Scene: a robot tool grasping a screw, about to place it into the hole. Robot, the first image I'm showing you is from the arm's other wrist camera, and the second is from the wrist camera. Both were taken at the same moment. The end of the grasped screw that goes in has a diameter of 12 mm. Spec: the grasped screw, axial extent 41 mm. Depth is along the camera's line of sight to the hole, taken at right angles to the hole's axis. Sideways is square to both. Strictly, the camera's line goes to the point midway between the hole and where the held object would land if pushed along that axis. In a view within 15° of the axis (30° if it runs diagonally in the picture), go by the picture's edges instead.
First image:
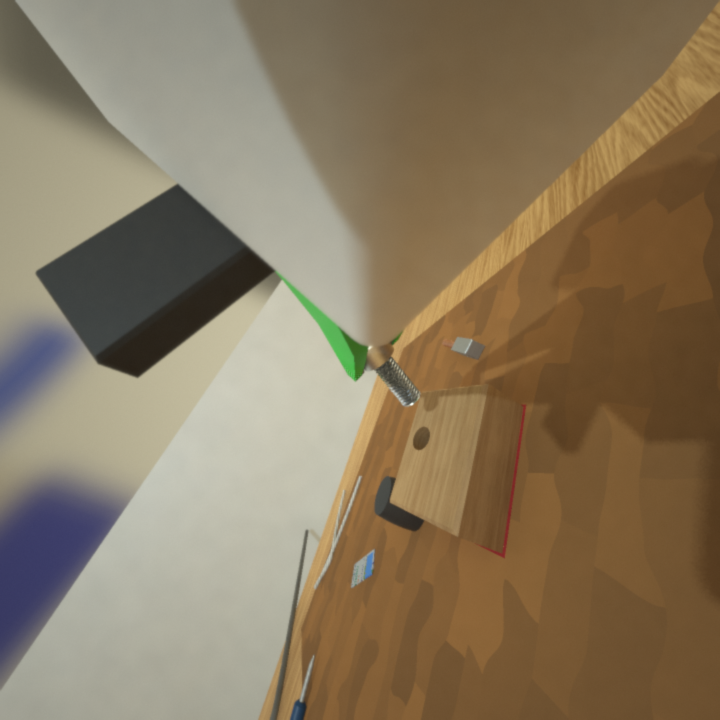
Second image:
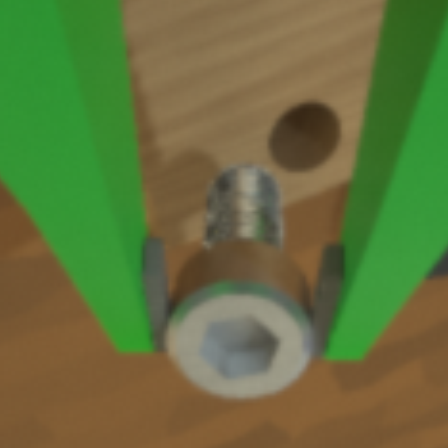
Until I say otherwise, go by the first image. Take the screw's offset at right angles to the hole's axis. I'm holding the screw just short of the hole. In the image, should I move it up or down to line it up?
down
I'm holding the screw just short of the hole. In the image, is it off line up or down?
up
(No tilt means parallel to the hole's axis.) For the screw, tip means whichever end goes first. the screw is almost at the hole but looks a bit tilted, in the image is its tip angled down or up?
its tip is angled down.
